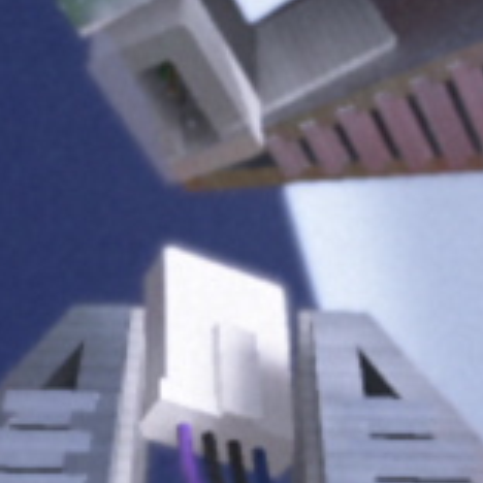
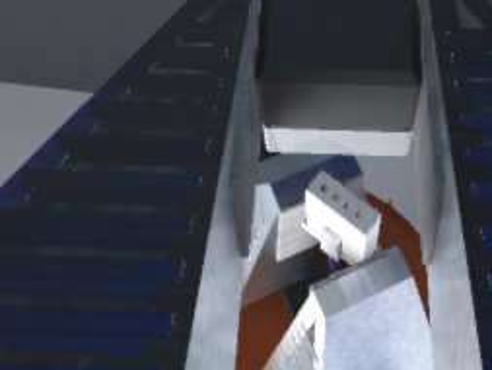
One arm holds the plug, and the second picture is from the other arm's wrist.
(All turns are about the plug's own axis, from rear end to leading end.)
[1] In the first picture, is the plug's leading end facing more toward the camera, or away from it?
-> away
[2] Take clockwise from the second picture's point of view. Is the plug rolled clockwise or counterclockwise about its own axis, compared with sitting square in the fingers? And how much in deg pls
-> counterclockwise, 28°
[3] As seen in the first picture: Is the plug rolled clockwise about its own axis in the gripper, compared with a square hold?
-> yes
